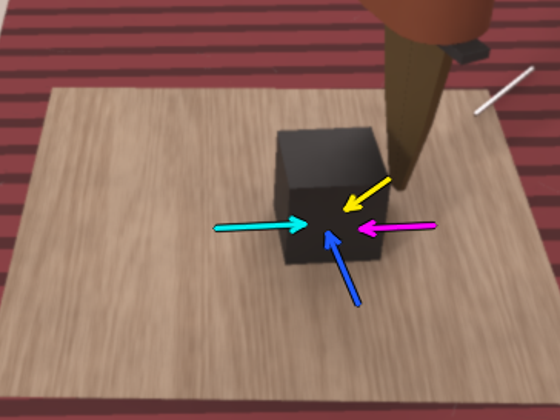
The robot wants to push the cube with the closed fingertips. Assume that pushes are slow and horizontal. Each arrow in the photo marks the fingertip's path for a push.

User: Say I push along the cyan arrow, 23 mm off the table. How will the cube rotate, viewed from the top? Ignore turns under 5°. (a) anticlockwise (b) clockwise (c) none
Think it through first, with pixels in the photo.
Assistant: The push goes from [216, 228] to [304, 224].
In the photo, it goes mostly right.
The center of mass is at [328, 195]. Projected to the push's height, it's at [328, 200].
The push's line passes below the center of mass.
Pushing right, below the center of mass, turns it counterclockwise.
Answer: a
